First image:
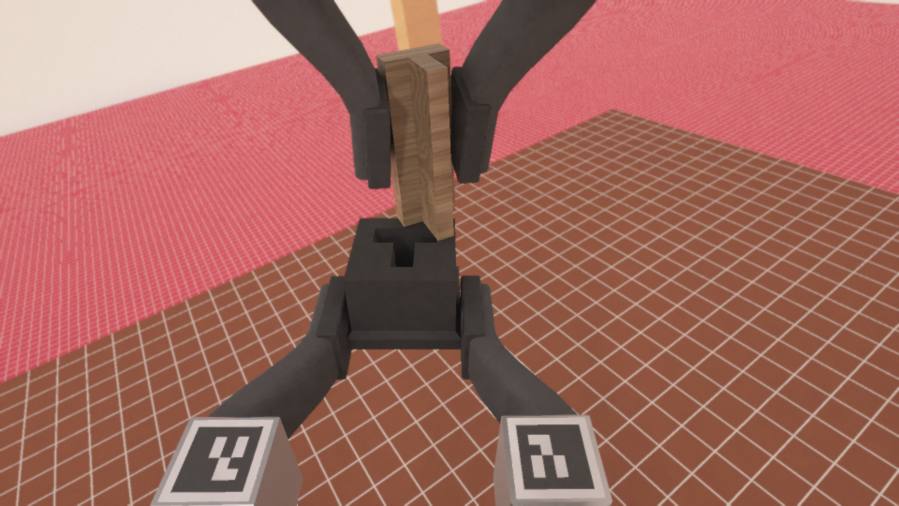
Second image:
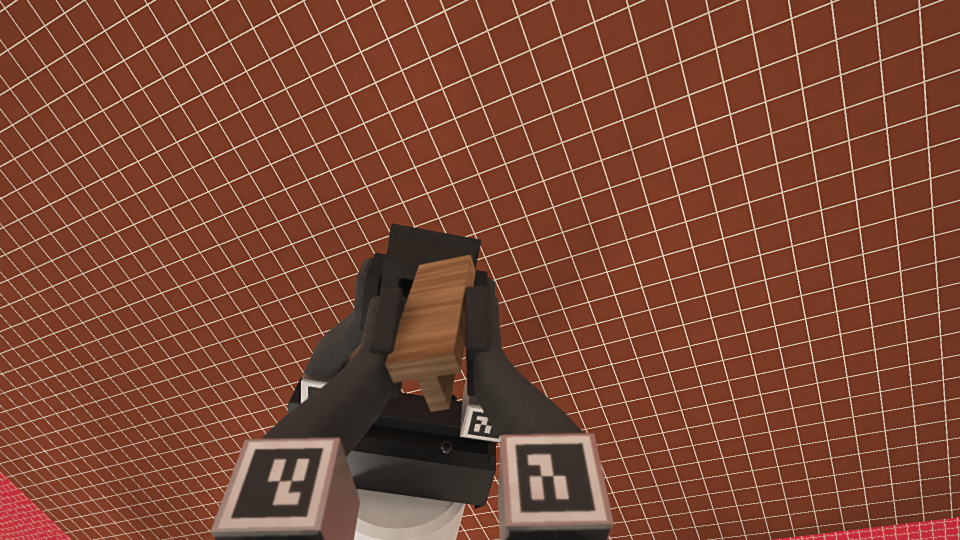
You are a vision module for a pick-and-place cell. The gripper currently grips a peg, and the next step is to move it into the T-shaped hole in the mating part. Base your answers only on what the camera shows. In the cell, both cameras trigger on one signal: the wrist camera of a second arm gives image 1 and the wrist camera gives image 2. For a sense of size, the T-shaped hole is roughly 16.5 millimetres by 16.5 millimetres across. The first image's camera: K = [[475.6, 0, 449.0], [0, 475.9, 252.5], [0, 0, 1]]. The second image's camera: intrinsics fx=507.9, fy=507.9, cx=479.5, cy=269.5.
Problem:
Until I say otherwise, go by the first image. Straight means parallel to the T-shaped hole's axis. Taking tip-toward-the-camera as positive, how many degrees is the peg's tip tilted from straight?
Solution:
-2 degrees

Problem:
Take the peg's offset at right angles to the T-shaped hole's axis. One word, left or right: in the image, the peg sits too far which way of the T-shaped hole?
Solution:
right

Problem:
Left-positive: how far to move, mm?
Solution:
8 mm

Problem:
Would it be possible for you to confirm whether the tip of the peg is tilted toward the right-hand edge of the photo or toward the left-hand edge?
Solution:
It is tilted toward the right-hand edge.

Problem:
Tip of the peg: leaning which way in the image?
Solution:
Right

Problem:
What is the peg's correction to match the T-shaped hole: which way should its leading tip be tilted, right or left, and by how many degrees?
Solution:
Left, 3 degrees

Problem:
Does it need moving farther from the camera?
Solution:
No.

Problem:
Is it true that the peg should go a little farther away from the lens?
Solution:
No

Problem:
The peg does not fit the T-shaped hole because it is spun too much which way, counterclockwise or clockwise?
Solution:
counterclockwise

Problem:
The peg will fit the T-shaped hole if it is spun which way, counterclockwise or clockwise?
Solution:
clockwise
